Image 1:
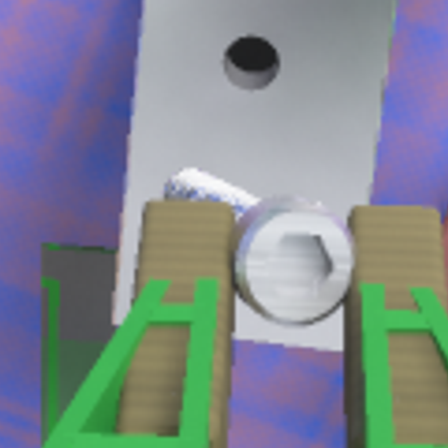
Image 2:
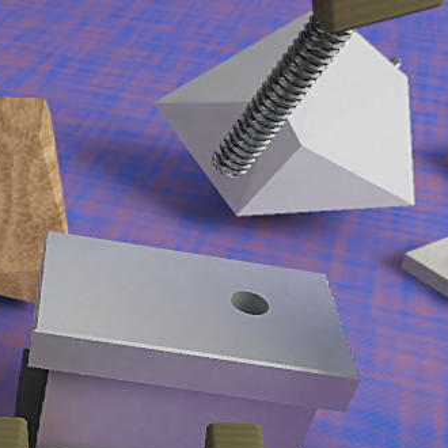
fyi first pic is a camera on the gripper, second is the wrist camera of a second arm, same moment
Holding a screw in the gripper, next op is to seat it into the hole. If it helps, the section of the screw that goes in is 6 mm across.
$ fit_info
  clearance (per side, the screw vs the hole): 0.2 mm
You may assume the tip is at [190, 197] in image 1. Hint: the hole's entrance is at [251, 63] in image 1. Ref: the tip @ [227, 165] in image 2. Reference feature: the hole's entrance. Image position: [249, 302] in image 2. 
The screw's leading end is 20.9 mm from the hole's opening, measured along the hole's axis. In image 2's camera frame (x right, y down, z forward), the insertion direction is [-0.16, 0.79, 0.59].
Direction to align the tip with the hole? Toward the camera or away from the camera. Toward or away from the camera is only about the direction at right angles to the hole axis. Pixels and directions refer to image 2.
toward
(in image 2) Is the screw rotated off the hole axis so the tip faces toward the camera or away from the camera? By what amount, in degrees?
away, 10 degrees
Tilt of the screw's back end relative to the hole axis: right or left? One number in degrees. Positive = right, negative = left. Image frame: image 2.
+18
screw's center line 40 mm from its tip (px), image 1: [290, 260]
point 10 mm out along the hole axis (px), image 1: [248, 88]
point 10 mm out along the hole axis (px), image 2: [267, 250]
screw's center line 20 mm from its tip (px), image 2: [303, 62]
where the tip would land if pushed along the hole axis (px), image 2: [194, 279]
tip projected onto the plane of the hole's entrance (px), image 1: [203, 132]
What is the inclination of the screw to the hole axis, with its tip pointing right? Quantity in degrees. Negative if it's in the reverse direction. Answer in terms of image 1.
-13
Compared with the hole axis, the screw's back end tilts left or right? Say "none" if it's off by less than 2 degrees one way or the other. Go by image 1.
right
